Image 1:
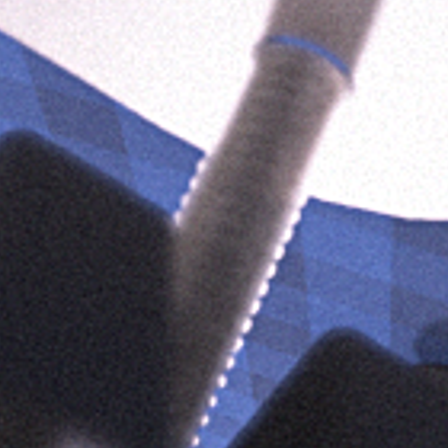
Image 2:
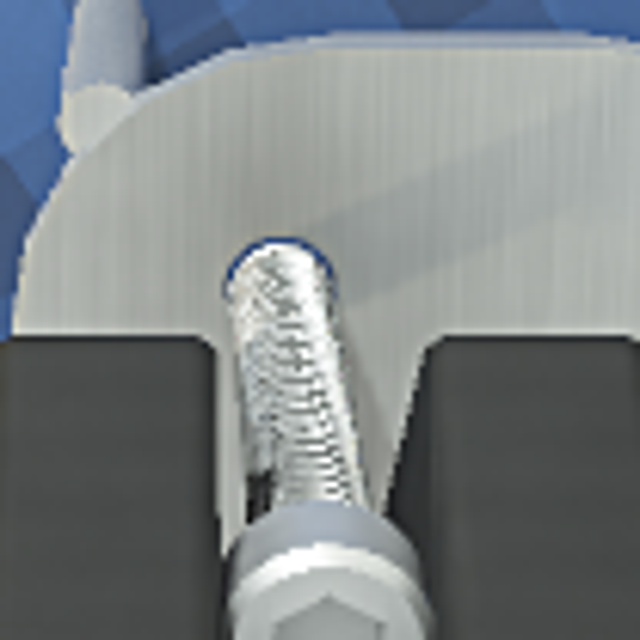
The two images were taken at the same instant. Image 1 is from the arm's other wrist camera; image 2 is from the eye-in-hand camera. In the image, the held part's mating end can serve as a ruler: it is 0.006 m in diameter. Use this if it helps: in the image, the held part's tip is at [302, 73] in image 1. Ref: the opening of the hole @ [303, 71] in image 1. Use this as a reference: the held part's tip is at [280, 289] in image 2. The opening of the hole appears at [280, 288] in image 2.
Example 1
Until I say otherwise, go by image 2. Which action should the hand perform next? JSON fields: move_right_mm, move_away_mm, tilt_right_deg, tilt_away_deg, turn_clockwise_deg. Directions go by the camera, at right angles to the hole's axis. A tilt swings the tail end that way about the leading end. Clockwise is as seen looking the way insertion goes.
{"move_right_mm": 0.0, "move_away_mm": 0.0, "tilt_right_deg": 0, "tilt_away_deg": 0, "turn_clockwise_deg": 0}
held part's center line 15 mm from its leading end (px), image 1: [201, 295]
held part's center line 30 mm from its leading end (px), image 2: [313, 538]
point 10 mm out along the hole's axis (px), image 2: [289, 358]
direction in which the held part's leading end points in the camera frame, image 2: [0.00, -0.26, 0.97]
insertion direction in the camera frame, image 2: [0.00, -0.26, 0.97]
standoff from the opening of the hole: 0.1 mm
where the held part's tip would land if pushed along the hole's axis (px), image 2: [280, 288]
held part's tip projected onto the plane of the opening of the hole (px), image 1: [303, 71]
